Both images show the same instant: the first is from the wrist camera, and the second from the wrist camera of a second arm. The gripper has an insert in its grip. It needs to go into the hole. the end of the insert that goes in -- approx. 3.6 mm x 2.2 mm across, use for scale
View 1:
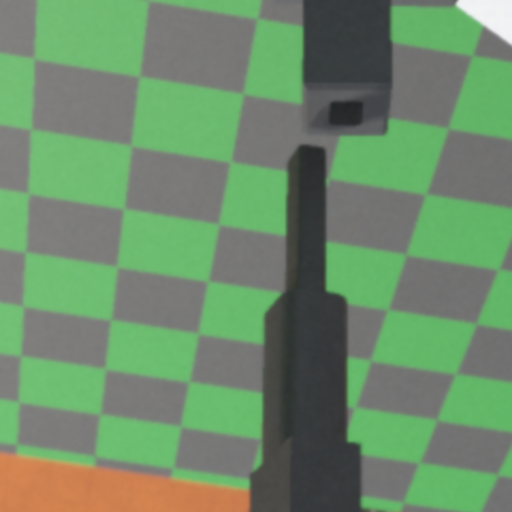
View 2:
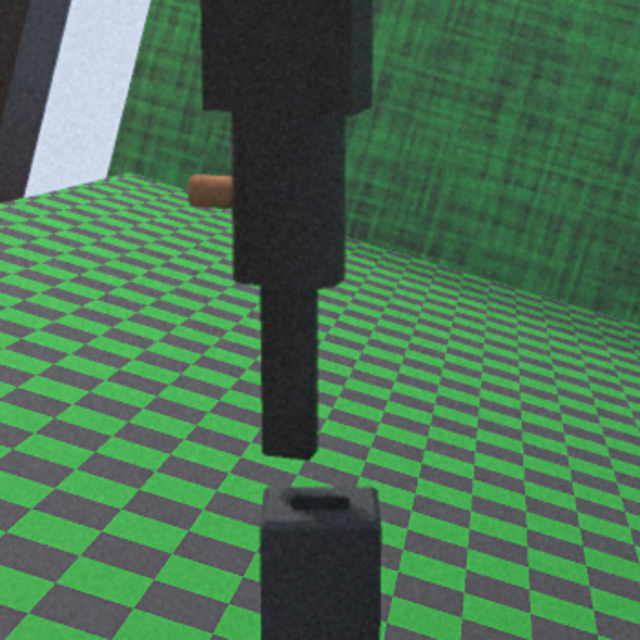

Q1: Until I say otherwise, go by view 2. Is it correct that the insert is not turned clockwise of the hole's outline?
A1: No

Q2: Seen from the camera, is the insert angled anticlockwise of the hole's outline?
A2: No

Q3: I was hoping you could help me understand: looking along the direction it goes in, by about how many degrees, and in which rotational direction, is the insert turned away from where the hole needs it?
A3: 17° clockwise

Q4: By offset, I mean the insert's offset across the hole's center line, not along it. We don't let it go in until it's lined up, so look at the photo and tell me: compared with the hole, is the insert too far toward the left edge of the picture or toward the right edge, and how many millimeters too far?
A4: Toward the left edge, 2.1 mm

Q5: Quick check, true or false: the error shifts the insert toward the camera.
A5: False

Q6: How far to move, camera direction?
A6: 2.9 mm toward the camera.
